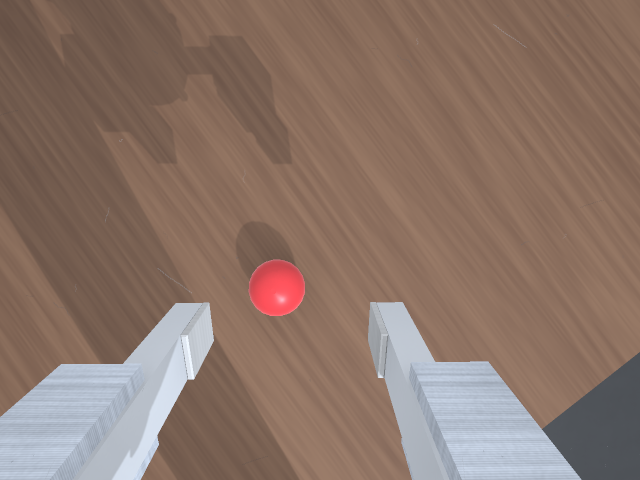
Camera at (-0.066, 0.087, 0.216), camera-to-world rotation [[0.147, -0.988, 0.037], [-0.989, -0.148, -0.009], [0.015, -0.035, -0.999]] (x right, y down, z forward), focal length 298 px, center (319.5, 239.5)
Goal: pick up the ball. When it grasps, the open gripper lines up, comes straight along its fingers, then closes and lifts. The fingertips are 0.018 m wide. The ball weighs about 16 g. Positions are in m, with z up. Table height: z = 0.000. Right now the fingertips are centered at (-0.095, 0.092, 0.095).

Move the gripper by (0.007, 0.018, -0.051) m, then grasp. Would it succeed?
No.

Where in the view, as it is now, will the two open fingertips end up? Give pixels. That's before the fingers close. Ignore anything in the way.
(213, 282) and (323, 282)

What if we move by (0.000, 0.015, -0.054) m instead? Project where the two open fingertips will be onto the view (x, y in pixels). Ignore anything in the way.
(219, 295) and (327, 294)

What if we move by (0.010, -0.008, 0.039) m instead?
(197, 322) and (427, 321)

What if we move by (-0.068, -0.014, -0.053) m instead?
(249, 421) and (359, 420)

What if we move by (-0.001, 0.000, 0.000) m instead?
(211, 324) and (368, 324)
